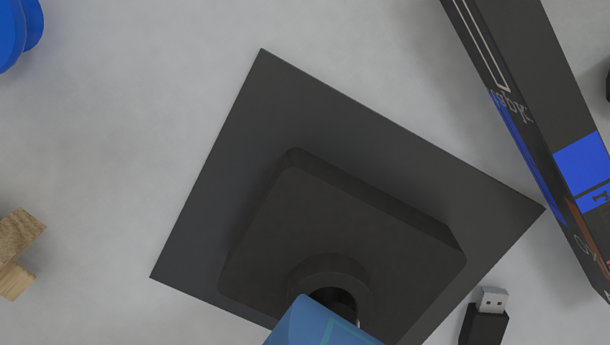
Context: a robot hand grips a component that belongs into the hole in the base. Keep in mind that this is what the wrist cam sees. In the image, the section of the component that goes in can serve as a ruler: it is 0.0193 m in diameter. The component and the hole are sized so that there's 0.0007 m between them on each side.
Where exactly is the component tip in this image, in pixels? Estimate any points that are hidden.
(335, 319)

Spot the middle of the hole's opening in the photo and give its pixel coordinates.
(330, 308)

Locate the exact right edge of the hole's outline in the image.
(356, 307)

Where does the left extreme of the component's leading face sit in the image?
(312, 316)

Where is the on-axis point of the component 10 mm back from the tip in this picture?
(329, 339)

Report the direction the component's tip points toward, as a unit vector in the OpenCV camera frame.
[0.27, -0.39, 0.88]

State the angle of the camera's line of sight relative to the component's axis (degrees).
45.8

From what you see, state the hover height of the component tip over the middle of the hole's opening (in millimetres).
5

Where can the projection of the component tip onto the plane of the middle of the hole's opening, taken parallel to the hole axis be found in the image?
(334, 311)

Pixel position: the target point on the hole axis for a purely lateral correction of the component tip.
(330, 317)

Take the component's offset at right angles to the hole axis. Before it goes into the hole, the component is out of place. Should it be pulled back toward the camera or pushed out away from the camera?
Pulled back

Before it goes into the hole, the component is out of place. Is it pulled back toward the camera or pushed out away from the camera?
Pushed out

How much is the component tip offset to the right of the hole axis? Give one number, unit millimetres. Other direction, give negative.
2

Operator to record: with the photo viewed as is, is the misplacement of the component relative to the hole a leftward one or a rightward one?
Rightward

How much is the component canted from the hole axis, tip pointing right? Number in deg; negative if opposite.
13.9

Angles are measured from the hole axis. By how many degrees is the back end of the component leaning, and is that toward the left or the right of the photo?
13.9°, toward the left.

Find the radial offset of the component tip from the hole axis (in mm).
2
